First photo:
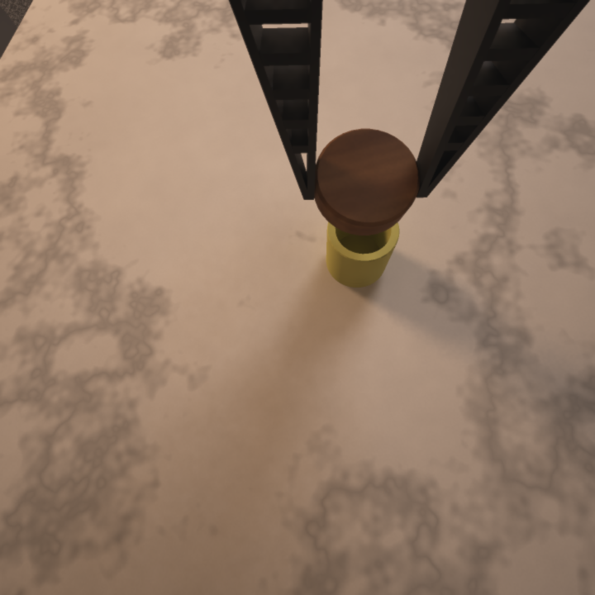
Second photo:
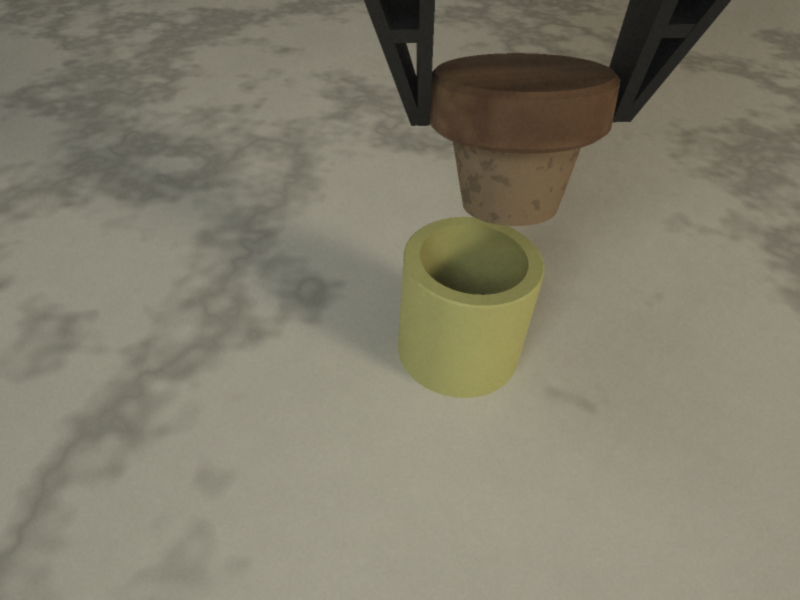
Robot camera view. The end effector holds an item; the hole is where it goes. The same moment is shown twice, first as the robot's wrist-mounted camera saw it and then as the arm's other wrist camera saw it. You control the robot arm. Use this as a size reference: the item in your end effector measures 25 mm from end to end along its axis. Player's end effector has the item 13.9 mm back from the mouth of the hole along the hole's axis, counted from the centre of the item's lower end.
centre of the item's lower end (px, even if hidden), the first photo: (353, 210)
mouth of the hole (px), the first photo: (363, 229)
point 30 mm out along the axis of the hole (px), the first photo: (374, 181)
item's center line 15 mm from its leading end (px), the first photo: (361, 191)
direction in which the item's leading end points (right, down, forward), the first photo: [0.01, 0.15, 0.99]
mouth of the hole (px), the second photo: (473, 257)
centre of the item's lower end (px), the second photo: (509, 205)
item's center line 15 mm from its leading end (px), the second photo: (517, 130)
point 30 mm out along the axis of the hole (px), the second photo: (496, 128)
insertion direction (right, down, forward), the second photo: [-0.04, 0.72, 0.70]
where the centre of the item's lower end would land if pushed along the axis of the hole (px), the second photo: (498, 258)
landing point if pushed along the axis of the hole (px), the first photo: (350, 229)

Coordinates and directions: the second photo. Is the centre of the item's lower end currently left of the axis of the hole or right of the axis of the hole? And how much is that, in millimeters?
5.2 mm right

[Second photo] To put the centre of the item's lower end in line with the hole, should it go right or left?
left

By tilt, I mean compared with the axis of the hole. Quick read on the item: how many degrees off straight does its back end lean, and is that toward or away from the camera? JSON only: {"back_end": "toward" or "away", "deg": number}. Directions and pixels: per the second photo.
{"back_end": "away", "deg": 9}

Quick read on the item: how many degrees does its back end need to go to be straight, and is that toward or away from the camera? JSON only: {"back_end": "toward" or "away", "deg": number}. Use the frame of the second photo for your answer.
{"back_end": "toward", "deg": 9}

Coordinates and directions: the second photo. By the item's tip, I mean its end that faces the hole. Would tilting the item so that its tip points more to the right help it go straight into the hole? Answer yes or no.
no

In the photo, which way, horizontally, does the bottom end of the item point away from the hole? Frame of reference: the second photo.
Right

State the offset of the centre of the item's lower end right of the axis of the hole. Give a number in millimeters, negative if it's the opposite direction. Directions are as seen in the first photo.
-5.2

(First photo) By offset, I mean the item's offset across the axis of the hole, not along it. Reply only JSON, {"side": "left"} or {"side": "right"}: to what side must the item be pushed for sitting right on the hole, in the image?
{"side": "right"}

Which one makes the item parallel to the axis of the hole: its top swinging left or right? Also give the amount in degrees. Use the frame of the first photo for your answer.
6° left
